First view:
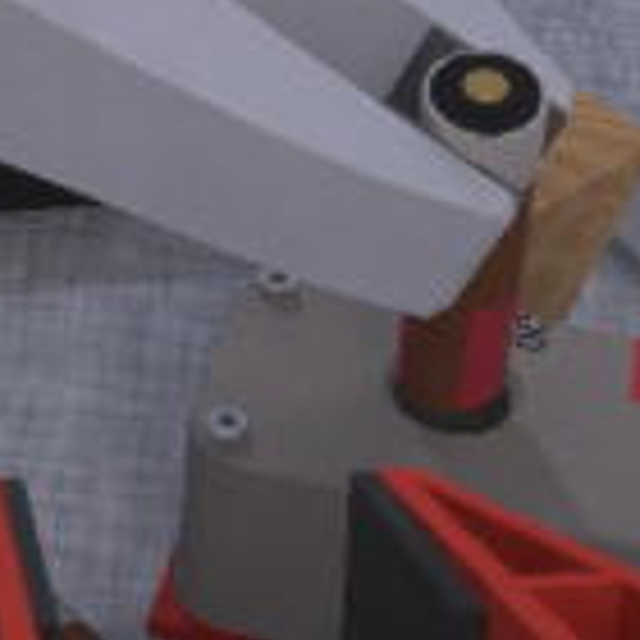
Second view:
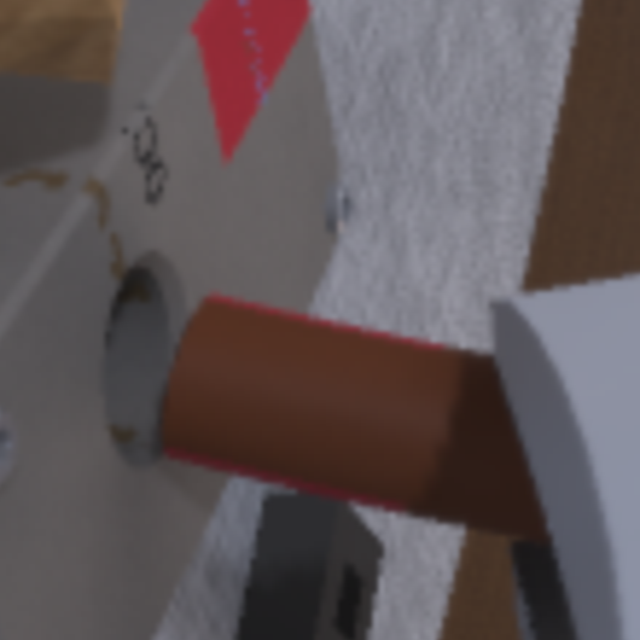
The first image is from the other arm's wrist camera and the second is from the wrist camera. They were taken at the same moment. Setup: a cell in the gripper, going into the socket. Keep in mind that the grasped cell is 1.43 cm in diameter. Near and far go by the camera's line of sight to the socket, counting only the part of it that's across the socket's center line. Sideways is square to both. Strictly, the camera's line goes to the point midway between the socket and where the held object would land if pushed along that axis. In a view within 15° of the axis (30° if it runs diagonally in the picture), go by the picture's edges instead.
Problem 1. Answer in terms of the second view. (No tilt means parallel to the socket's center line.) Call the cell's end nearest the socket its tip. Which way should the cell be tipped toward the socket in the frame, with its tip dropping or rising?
dropping

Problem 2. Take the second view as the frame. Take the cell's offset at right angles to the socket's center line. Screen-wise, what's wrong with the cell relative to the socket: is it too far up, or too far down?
It's too far down on the screen.

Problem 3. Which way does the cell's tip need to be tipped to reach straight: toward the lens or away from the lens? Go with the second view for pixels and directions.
Away from the lens, by 7.3°.

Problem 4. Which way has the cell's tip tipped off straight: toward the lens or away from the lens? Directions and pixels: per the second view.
Toward the lens, by 7.3°.
